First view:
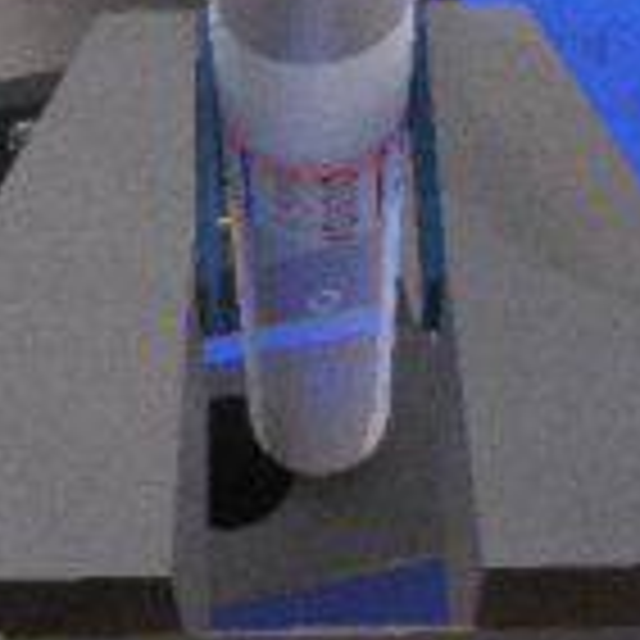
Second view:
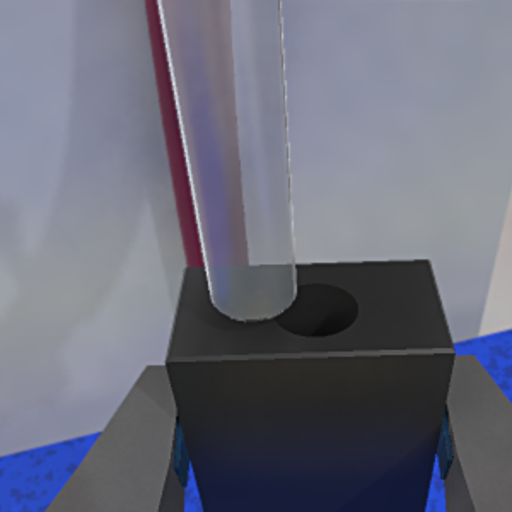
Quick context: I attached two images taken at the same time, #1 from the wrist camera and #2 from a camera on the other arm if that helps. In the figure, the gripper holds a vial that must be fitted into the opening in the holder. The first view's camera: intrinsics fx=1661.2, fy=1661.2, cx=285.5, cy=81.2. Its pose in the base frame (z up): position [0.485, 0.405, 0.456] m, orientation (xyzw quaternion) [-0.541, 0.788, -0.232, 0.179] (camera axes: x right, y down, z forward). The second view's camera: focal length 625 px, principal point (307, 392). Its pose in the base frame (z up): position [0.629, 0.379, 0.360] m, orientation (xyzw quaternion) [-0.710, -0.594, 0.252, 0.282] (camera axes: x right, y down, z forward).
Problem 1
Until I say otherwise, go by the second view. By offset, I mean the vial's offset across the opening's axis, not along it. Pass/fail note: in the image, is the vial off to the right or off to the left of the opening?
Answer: Off to the left

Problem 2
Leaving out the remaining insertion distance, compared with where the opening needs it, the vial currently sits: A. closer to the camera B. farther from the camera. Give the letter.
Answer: A

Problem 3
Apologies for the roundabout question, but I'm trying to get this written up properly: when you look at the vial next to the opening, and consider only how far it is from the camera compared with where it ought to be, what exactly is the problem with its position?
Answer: It's too close to the camera

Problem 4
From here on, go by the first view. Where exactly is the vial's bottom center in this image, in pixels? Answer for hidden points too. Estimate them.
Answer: (318, 412)

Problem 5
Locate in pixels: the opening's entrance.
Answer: (228, 461)

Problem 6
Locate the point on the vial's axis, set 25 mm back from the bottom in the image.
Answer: (316, 296)

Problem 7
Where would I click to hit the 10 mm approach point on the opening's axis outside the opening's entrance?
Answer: (222, 422)

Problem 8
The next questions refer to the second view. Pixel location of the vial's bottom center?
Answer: (254, 296)

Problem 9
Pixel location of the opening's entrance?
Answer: (315, 309)

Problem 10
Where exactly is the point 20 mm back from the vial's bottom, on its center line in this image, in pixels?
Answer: (240, 180)

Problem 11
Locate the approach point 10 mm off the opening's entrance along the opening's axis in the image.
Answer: (314, 257)

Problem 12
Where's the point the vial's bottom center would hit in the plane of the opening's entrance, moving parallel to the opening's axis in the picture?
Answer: (256, 316)

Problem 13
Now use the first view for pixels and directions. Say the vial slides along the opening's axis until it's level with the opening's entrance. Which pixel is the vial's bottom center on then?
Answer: (319, 428)
